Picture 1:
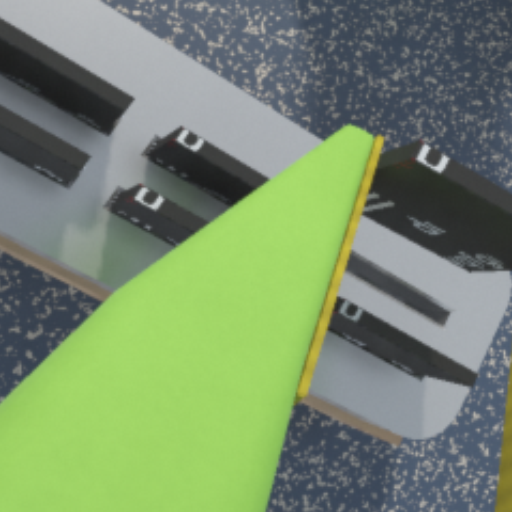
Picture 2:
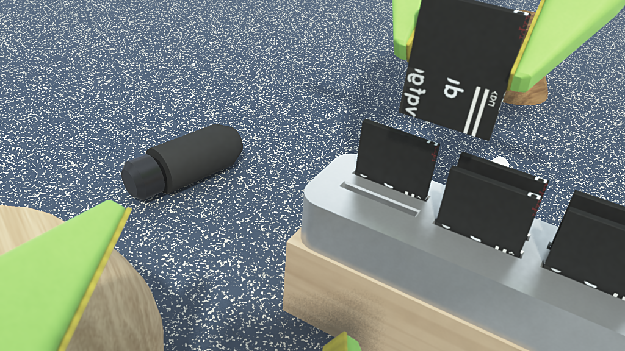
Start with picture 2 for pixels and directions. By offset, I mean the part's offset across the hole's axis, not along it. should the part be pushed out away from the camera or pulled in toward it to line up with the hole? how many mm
pushed out away from the camera, 5.7 mm
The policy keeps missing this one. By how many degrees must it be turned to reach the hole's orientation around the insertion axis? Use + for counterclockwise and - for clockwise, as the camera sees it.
-3°
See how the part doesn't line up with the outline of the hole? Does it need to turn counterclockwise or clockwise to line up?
clockwise
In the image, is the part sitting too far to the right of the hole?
Yes
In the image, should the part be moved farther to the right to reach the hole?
No
